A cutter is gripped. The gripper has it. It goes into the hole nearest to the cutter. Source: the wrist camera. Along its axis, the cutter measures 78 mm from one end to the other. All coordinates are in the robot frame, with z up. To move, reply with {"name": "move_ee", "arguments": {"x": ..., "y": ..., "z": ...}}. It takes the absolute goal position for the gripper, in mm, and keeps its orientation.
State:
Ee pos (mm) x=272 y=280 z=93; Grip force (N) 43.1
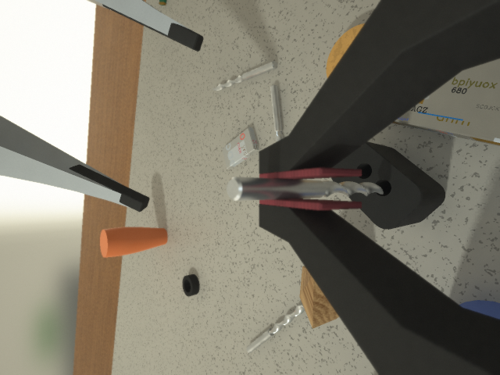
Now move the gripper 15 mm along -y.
{"name": "move_ee", "arguments": {"x": 272, "y": 265, "z": 93}}
